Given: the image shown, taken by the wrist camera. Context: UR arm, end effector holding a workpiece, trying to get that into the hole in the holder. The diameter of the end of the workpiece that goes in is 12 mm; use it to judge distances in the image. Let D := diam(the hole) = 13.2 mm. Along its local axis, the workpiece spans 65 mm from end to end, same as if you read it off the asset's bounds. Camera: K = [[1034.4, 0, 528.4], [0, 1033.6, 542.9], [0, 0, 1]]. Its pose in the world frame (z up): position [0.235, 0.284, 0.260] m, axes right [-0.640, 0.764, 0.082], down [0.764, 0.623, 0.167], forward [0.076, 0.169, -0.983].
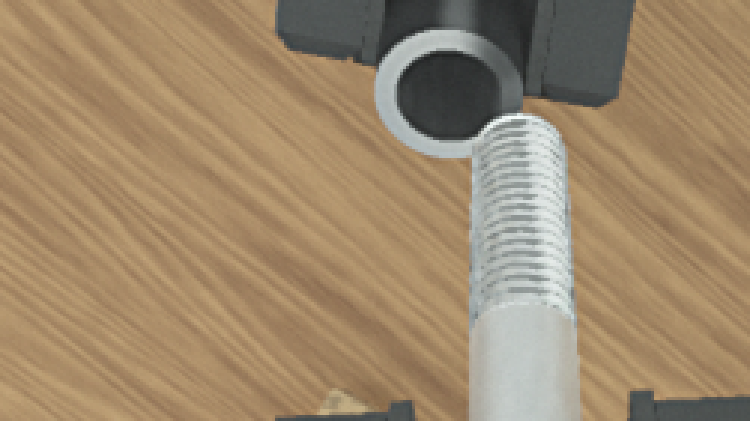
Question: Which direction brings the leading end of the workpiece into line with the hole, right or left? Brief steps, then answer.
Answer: Leading end at [519, 153], hole at [449, 97]
Gap along the axis ≈ 2.8 mm
Pushed straight in, it lands at [518, 138]
Its miss has a component of 69.0 px right
Scale that way ≈ 7.99 px/mm
Offset = 69.0 / 7.99 = 8.6 mm
Answer: Left

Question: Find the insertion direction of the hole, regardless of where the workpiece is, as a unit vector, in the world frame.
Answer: [-0.61, -0.48, -0.63]

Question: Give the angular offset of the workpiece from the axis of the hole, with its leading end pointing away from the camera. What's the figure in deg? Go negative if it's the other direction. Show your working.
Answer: If it were straight, the workpiece would be seen about 40° from end-on
It's seen about 36° from end-on
Its tail end leans 40 - 36 = 4° towards the camera, so its leading end points away from the camera
Answer: 4

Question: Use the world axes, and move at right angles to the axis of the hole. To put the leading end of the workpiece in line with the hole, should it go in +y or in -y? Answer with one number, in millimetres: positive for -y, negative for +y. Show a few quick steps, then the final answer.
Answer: Move right ≈ -8.6 mm, along [-0.64, 0.77, 0.04]
Move away from the camera ≈ -5.9 mm, along [0.46, 0.43, -0.77]
y: -8.6 × 0.77 + -5.9 × 0.43 = -9.2 mm
Answer: 9.2

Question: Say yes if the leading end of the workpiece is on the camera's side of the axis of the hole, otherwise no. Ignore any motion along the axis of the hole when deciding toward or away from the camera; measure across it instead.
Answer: No

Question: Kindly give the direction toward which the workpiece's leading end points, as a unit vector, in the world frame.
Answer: [-0.58, -0.44, -0.69]
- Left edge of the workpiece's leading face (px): [473, 152]
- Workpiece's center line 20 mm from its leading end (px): [521, 260]
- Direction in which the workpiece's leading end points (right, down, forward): [-0.02, -0.83, 0.56]
